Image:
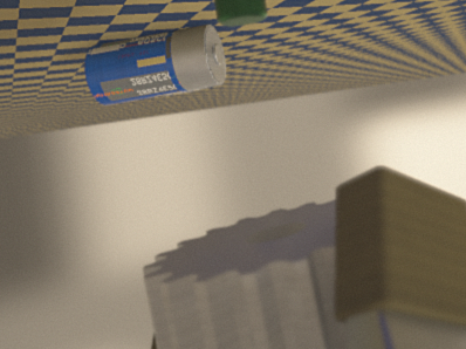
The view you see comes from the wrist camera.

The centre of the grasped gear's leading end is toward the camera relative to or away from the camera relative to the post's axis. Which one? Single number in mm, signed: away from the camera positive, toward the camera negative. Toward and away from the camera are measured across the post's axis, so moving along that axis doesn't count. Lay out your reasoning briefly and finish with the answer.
Leading end at [275, 232], post at [243, 21]
Gap along the axis ≈ 35.0 mm
Pushed straight on, it lands at [243, 26]
Its miss has a component of 5.7 px away from the camera
Scale that way ≈ 1.12 px/mm
Offset = 5.7 / 1.12 = 5.1 mm
Answer: 5.1
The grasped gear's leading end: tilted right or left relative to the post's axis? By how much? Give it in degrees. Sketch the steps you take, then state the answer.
Leading end at [275, 232]
10 mm back along its center line: [287, 291]
If it were straight, that would be at [285, 293]
The difference has a component of 2.7 px right
At about 6.19 px/mm, that's 2.7 / 6.19 = 0.4 mm
Its tail end leans asin(0.4 / 10) = 2° that way, so its leading end points left
Answer: left, 2°
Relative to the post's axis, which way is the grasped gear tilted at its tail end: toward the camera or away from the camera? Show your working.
Leading end at [275, 232]
10 mm back along its center line: [287, 291]
If it were straight, that would be at [285, 293]
The difference has a component of 0.7 px away from the camera
At about 1.69 px/mm, that's 0.7 / 1.69 = 0.4 mm
Its tail end leans asin(0.4 / 10) = 2° that way, so its leading end points toward the camera
Answer: away
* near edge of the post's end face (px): [242, 17]
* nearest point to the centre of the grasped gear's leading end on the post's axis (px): [277, 237]
